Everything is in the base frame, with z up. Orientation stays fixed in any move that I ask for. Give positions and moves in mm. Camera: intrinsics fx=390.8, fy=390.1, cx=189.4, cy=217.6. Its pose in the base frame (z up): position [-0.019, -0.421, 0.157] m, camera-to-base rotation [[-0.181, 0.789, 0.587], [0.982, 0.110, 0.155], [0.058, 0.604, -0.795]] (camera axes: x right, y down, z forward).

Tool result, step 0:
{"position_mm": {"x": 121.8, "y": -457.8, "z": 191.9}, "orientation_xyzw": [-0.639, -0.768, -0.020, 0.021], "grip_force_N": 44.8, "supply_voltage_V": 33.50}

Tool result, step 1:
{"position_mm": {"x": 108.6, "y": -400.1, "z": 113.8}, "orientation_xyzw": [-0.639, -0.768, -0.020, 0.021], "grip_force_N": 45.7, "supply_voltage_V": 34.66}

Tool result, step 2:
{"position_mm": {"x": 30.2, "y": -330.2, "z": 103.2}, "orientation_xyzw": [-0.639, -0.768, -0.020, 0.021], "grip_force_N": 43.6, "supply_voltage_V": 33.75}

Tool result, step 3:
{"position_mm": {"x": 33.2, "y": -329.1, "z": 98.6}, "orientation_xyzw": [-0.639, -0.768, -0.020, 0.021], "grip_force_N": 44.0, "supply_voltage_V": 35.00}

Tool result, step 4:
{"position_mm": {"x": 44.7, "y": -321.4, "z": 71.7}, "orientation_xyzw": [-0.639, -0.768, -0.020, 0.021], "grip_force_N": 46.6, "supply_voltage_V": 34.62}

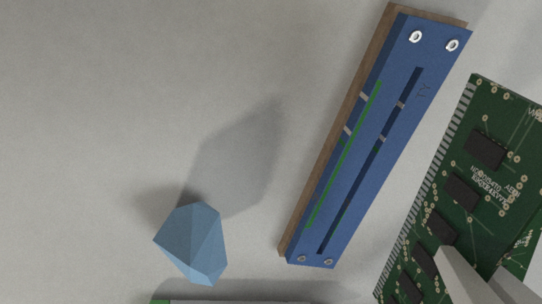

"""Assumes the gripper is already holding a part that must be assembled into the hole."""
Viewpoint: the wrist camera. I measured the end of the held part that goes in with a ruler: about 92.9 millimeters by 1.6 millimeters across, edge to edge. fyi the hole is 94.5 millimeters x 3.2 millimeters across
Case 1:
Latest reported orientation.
[-0.639, -0.768, -0.020, 0.021]
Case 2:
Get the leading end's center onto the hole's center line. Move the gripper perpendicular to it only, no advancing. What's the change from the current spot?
{"x": 9.3, "y": 0.7, "z": 0.0}
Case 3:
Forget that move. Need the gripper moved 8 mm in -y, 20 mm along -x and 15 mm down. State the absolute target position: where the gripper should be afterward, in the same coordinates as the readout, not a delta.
{"x": 24.7, "y": -329.4, "z": 56.7}
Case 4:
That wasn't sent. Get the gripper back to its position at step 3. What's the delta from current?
{"x": -11.5, "y": -7.7, "z": 26.9}
